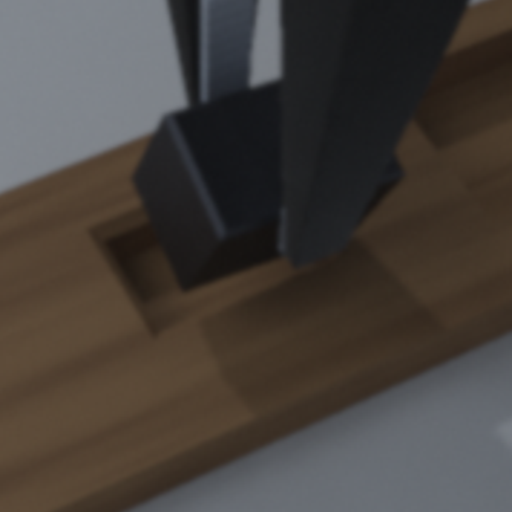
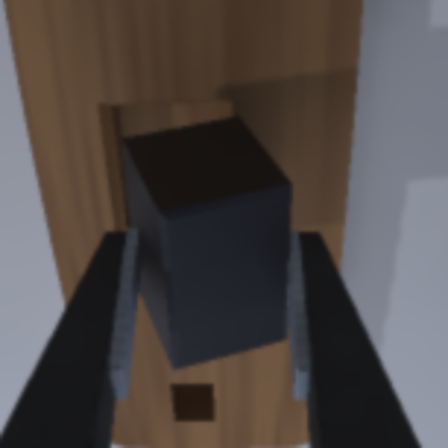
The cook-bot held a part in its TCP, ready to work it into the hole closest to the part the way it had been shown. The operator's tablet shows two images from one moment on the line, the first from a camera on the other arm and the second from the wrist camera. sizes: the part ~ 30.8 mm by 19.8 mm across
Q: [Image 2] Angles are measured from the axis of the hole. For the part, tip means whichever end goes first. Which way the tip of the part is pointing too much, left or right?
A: It points too much to the left.
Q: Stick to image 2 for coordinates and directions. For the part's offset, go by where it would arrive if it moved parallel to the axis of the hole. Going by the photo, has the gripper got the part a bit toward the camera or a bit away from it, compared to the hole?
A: A bit toward the camera, 3.2 mm.
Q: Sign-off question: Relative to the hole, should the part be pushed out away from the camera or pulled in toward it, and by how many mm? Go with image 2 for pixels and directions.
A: Out away from the camera, 3.2 mm
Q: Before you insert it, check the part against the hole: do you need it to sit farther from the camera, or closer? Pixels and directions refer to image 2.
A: Farther
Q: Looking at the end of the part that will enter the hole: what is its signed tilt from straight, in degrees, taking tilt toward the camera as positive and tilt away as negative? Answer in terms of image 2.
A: -8°
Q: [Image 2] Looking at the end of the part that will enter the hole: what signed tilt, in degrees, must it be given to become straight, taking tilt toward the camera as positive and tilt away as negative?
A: 8°
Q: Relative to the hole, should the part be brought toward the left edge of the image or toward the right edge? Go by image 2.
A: It should be brought toward the left edge.
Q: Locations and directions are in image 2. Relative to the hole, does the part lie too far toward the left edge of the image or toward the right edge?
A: It lies too far toward the right edge.
